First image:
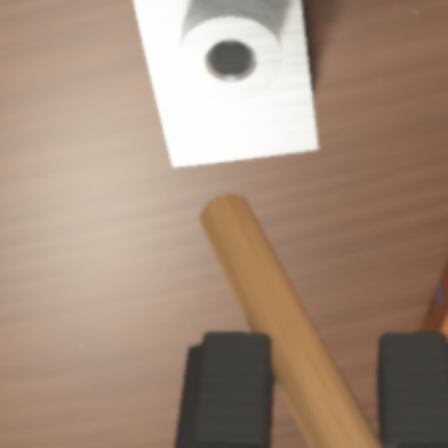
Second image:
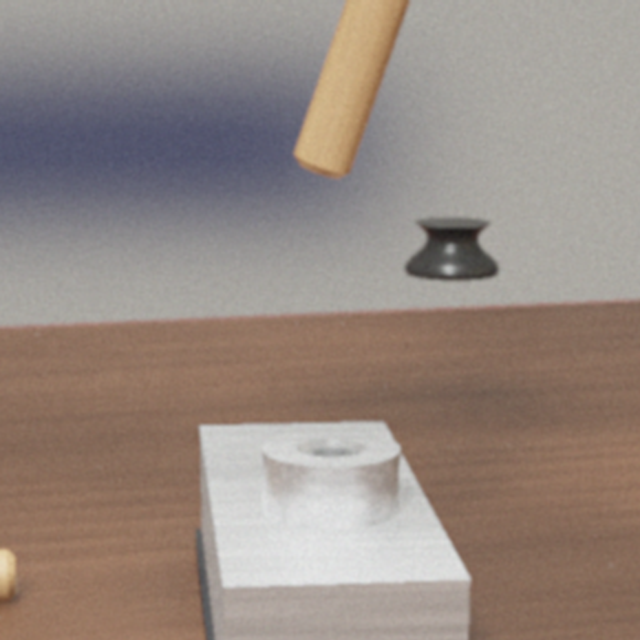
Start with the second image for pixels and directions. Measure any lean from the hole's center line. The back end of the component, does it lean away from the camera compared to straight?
No
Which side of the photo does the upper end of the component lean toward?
The right.
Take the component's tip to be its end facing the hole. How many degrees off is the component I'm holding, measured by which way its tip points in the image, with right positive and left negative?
-19.1°
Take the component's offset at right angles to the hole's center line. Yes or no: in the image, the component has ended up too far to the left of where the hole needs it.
Yes
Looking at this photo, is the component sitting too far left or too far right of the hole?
It's sitting too far left.
